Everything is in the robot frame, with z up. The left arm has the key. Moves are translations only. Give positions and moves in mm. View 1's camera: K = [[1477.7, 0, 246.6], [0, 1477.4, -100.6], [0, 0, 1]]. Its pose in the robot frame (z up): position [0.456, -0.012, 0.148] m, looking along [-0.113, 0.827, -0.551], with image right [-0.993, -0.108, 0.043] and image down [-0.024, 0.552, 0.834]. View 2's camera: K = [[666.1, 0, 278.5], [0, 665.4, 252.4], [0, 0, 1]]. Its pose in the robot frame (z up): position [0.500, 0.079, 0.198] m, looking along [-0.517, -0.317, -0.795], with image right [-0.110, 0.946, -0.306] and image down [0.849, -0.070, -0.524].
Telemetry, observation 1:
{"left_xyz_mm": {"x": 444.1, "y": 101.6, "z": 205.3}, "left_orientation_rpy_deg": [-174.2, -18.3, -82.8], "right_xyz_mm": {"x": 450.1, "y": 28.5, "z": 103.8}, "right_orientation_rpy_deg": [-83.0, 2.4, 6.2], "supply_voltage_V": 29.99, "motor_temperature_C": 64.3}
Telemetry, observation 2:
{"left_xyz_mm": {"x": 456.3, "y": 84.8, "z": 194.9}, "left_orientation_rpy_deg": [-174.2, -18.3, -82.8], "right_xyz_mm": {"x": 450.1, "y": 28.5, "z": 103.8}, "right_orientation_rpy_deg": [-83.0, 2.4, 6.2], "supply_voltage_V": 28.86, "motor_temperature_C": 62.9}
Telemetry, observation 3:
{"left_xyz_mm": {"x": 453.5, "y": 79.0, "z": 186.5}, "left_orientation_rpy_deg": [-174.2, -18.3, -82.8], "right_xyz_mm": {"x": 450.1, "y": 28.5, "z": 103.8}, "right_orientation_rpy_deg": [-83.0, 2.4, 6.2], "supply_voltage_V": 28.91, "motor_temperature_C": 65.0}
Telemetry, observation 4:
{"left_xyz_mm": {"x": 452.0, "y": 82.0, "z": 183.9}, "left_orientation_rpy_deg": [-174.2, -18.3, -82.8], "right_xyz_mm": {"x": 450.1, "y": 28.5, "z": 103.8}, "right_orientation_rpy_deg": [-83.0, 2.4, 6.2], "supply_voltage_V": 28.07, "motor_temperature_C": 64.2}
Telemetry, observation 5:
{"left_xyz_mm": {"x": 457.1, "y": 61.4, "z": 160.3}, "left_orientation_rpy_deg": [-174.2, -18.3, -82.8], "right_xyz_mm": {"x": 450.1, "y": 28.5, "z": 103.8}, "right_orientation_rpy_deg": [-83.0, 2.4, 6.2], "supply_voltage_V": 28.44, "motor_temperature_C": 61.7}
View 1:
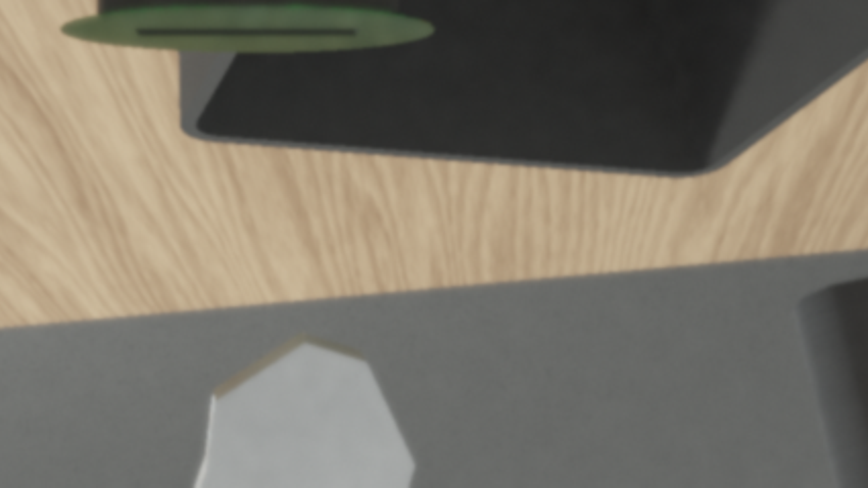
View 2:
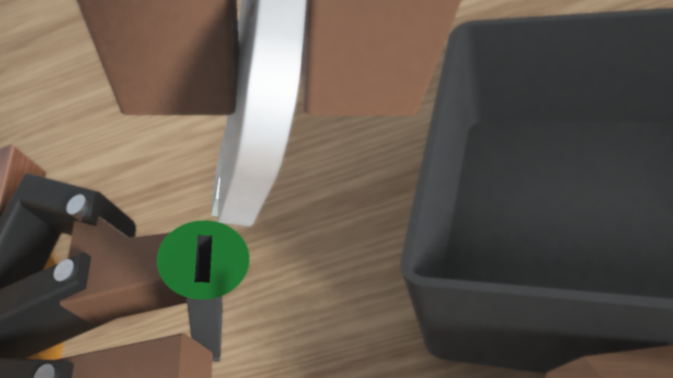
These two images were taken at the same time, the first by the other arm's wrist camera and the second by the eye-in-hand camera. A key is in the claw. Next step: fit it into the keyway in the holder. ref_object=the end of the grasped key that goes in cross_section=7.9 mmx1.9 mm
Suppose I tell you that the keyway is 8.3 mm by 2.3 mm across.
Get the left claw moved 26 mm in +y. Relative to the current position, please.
{"x": 0.0, "y": 26.0, "z": 0.0}
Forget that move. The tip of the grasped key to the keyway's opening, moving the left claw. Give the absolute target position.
{"x": 460.6, "y": 55.2, "z": 150.3}
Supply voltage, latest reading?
28.44 V
